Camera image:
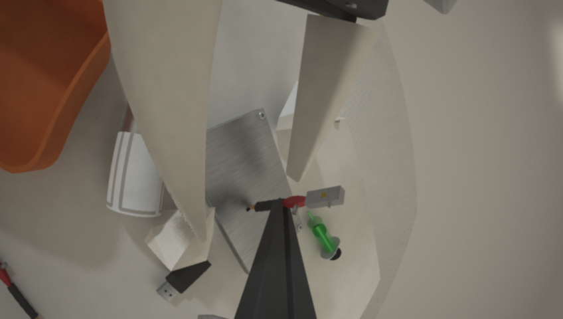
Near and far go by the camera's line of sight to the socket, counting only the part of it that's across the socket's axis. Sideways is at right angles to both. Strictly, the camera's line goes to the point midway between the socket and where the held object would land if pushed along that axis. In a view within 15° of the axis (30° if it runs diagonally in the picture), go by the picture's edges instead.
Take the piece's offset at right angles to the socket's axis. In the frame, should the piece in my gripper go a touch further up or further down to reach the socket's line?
down
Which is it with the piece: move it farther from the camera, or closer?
Move it closer to the camera, 2.1 mm.
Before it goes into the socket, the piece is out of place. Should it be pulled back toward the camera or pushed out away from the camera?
Pulled back
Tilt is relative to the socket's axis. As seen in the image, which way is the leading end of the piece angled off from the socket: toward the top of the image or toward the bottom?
bottom
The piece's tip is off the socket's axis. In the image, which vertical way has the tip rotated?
Down
